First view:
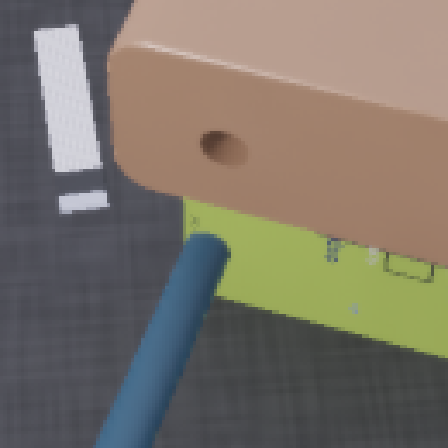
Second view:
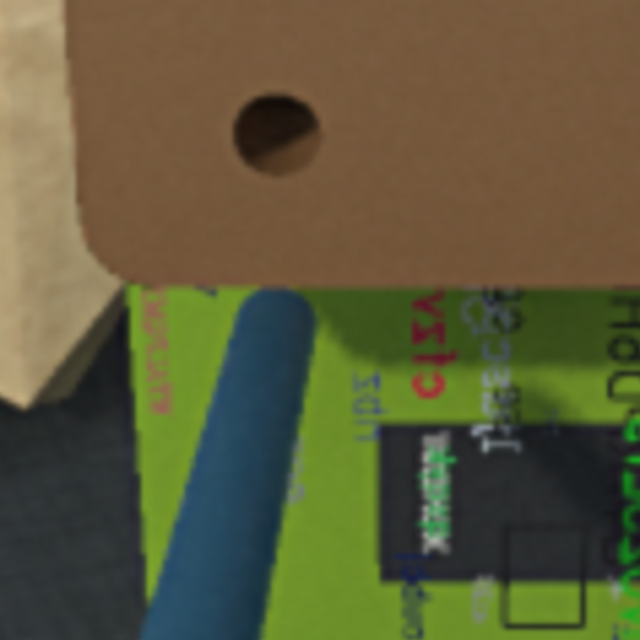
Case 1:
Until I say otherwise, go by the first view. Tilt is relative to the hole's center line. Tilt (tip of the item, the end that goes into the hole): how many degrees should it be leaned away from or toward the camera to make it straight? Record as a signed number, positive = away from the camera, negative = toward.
-5°
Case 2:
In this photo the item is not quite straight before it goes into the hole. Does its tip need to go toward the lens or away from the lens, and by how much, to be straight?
Toward the lens, 5°
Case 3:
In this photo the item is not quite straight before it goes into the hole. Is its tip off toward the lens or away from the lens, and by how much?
Away from the lens, 5°
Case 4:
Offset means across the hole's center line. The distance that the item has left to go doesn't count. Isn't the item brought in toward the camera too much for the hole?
No
